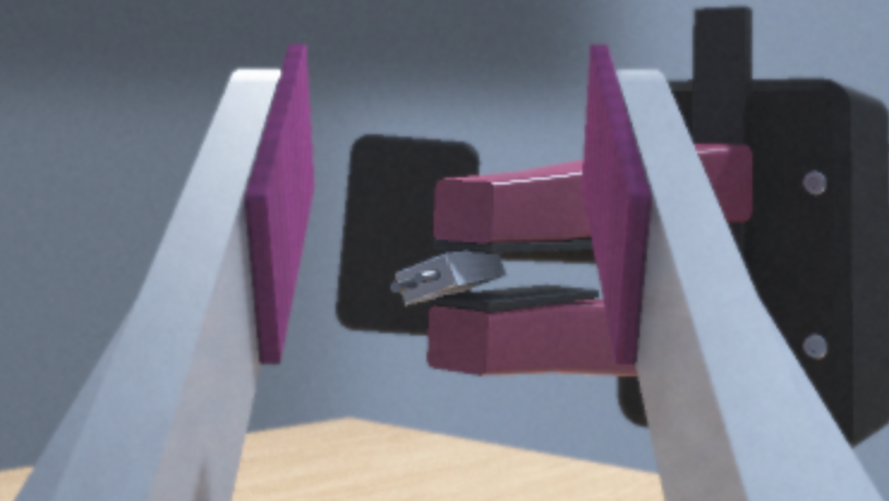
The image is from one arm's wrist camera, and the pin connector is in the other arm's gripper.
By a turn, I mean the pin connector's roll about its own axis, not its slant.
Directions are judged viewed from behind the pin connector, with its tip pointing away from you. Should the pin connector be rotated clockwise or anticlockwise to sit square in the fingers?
Anticlockwise

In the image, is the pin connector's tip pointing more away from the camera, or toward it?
Toward

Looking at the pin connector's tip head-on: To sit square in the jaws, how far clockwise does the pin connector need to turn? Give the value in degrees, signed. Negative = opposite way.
23
